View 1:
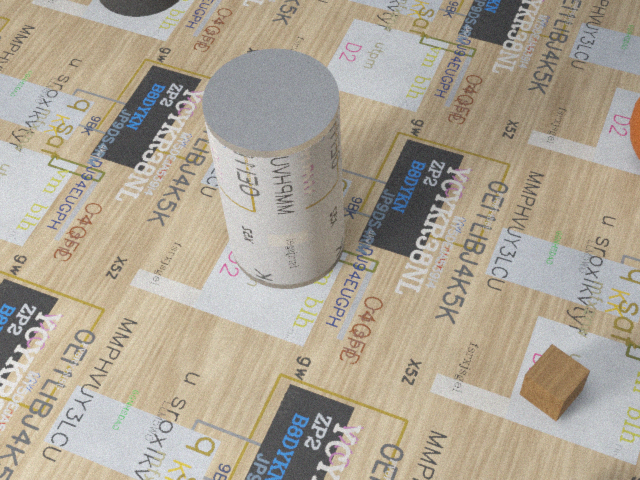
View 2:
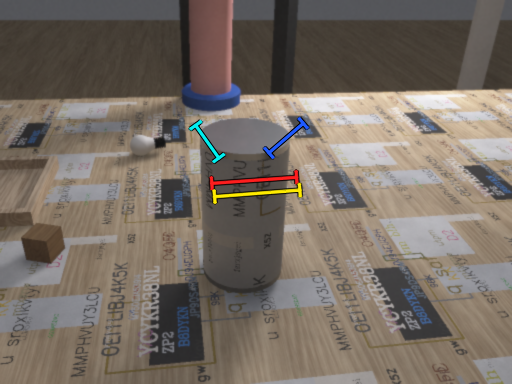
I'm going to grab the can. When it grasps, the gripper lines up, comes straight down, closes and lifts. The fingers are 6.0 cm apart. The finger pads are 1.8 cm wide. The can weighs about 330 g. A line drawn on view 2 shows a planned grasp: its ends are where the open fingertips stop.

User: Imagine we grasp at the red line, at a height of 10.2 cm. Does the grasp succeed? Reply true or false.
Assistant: false
